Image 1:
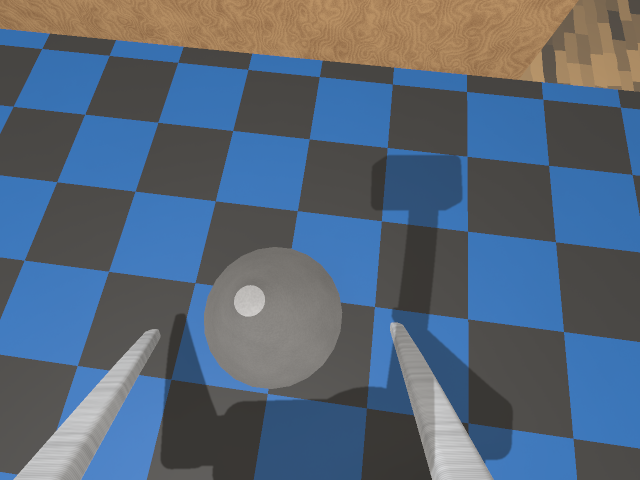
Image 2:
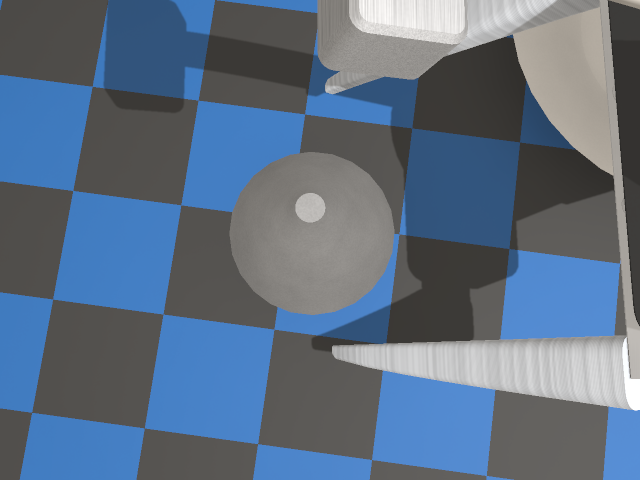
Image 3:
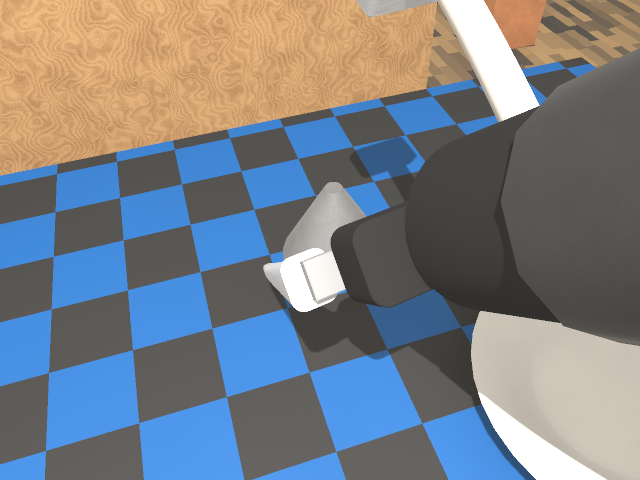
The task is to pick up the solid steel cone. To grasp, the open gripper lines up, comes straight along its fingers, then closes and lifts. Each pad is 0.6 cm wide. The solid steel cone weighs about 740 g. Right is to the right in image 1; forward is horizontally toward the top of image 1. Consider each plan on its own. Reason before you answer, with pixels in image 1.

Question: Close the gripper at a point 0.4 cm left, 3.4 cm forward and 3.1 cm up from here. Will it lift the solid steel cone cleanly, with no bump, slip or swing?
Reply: Open fingertips: [125, 244] and [390, 236]
Their height above the table: 4.9 cm
Way in: clear.
Between the pads: nothing. They close 0.4 cm to the side of it.
Answer: No

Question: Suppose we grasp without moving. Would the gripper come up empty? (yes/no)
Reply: Open fingertips: [159, 333] and [390, 326]
Their height above the table: 1.8 cm
Way in: clear.
The fingers overlap it by 1.7 cm from their tips.
They meet a corner or a slope.
That's too steep for friction to hold.
Answer: yes

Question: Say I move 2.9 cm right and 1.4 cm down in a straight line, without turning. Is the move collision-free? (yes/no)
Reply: Path of the gripper's tip: [275, 329] to [335, 329]
Height above the table: 1.8 cm to 0.4 cm
After 2.2 cm, a finger hits the solid steel cone at [208, 335].
Answer: no

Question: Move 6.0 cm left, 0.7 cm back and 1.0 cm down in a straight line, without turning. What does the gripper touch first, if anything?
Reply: Path of the gripper's tip: [275, 329] to [155, 346]
Height above the table: 1.8 cm to 0.8 cm
After 3.2 cm, a finger hits the solid steel cone at [323, 338].
Answer: The solid steel cone
